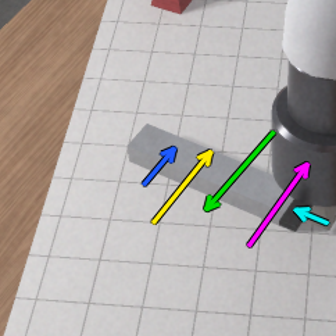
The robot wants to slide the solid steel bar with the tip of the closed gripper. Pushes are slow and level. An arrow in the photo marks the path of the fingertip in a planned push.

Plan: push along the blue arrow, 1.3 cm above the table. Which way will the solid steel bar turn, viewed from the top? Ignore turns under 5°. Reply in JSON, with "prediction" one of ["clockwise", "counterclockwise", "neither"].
{"prediction": "clockwise"}
